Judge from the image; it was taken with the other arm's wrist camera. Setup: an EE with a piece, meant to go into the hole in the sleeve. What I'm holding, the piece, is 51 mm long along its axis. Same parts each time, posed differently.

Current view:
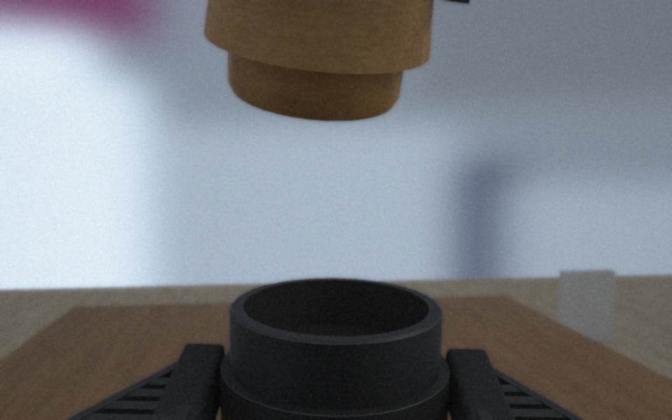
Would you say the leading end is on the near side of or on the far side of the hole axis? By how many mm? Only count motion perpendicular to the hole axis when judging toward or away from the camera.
8.9 mm to the far side
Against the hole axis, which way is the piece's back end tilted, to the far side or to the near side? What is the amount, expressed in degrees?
20.9° to the near side
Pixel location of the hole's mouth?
(336, 303)
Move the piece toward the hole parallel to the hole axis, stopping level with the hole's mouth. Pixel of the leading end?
(311, 287)
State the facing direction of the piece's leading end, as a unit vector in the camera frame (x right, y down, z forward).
[-0.11, 0.87, 0.48]

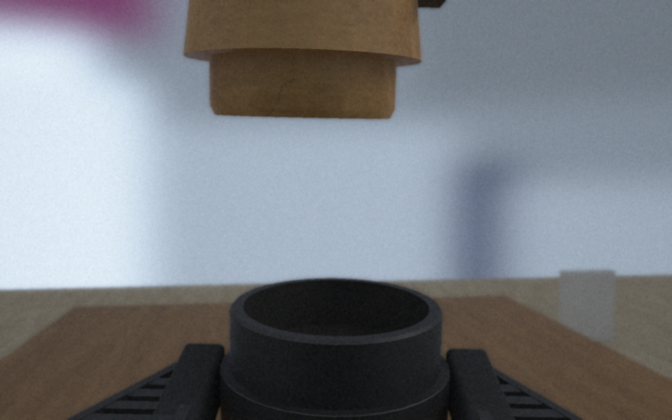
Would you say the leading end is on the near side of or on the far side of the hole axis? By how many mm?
1.9 mm to the far side
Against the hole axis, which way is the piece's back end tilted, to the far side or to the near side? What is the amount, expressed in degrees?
1.5° to the near side
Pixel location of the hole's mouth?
(336, 303)
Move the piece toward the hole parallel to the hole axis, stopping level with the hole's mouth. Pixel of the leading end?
(301, 299)
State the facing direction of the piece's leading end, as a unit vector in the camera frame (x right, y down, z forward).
[-0.02, 0.99, 0.17]

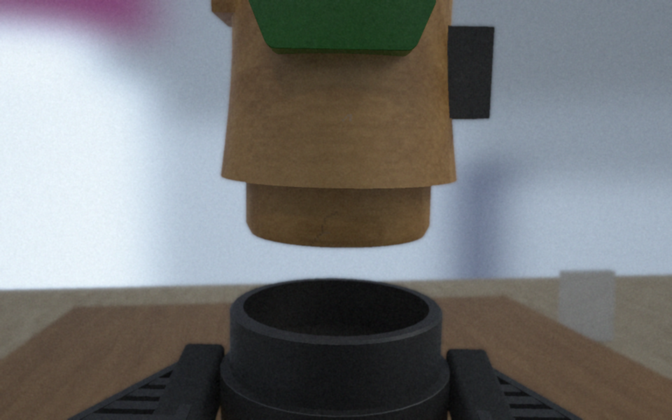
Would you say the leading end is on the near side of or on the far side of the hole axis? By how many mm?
0.0 mm
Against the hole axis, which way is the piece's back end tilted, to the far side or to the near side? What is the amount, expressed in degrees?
0.0°
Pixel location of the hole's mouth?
(336, 303)
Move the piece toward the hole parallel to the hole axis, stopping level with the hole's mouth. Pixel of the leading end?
(336, 303)
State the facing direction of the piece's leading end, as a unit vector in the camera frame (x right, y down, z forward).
[-0.02, 0.99, 0.14]

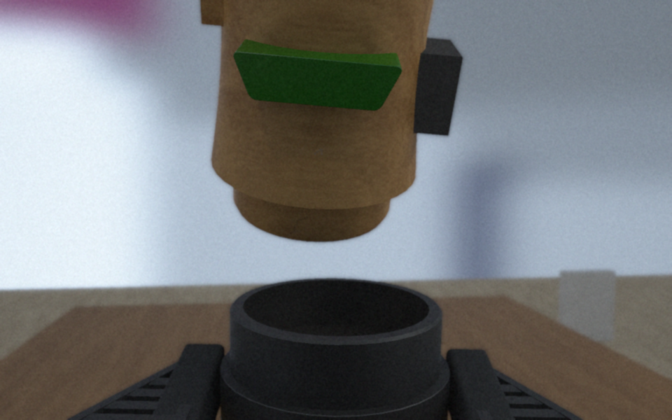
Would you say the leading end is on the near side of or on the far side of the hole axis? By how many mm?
15.6 mm to the far side
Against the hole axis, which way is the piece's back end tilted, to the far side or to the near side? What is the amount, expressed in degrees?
19.7° to the near side
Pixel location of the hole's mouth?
(336, 303)
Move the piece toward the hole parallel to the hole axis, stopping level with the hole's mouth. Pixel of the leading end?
(310, 277)
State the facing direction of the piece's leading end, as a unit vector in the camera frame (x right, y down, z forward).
[-0.09, 0.88, 0.46]

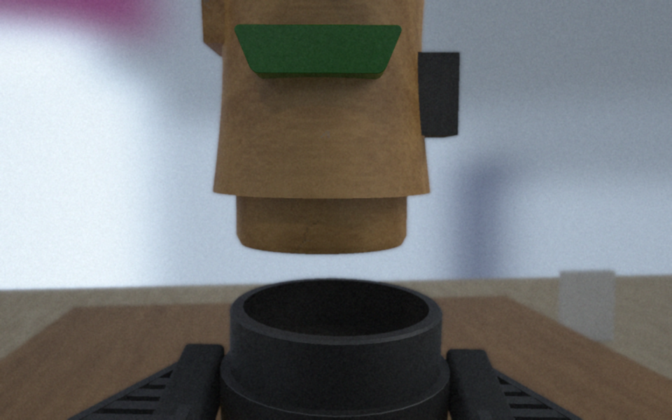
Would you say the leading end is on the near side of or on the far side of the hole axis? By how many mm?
6.3 mm to the far side
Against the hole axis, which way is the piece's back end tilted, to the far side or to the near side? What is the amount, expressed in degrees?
3.0° to the far side
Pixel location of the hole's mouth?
(336, 303)
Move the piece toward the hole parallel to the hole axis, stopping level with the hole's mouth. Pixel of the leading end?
(321, 292)
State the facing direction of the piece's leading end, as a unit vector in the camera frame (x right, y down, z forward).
[0.00, 1.00, 0.09]
